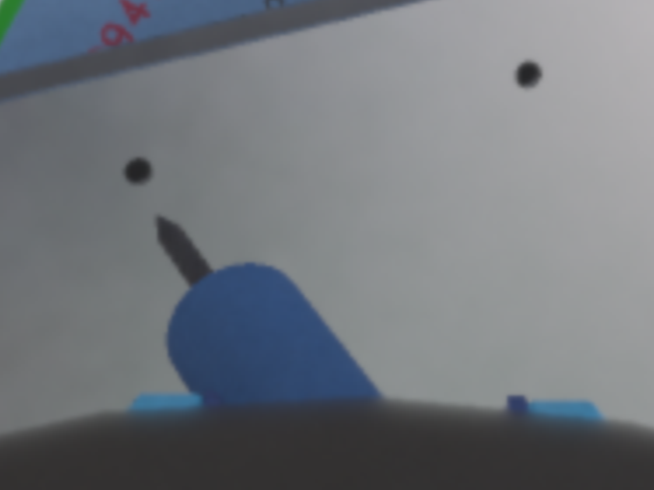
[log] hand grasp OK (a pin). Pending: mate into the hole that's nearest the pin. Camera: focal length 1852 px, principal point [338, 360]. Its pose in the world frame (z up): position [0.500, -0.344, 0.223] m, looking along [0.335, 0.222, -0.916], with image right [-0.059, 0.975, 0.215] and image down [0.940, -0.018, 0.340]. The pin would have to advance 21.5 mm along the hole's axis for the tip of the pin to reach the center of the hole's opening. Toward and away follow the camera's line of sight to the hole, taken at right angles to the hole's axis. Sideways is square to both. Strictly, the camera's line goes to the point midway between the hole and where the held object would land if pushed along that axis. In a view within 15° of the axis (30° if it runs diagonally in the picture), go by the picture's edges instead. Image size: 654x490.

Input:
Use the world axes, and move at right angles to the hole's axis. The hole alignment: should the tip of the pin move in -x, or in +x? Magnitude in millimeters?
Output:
+x, 2 mm
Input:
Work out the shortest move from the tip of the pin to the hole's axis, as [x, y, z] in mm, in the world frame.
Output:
[1.5, 0.9, 0.0]
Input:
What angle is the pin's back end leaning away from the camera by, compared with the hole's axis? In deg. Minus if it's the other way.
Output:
+15
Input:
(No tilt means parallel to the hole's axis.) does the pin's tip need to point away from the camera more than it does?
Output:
yes
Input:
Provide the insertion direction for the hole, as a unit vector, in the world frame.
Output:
[0.00, 0.00, -1.00]
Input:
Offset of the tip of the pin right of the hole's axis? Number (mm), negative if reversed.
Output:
0
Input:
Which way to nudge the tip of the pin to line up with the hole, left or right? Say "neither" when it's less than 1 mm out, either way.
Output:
neither
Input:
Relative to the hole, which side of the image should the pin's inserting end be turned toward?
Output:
Right
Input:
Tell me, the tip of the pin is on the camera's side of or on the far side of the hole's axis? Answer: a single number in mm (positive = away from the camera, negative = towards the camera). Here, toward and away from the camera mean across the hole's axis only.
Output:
-2
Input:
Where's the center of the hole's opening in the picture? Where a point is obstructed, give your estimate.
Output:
[138, 171]
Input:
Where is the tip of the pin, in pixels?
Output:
[157, 216]
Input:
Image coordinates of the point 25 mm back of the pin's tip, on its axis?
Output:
[264, 368]
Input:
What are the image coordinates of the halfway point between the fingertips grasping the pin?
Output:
[365, 430]
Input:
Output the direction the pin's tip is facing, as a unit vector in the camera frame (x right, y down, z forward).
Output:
[-0.39, -0.51, 0.77]
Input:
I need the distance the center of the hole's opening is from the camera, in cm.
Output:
17.8 cm
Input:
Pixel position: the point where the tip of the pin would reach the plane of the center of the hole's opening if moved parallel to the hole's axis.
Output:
[129, 155]
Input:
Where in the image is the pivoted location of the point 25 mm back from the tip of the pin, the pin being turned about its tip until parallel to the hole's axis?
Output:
[201, 310]
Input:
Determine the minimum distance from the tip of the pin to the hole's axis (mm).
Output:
2 mm
